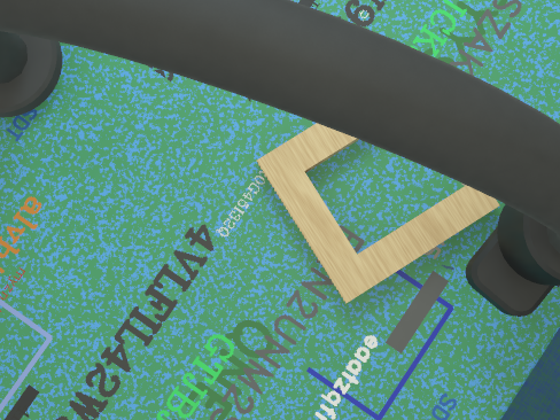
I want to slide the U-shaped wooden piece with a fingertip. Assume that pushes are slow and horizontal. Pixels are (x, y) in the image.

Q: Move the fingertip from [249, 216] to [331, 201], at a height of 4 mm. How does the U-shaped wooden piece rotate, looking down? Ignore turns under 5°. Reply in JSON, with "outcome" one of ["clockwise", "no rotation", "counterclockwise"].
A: {"outcome": "no rotation"}
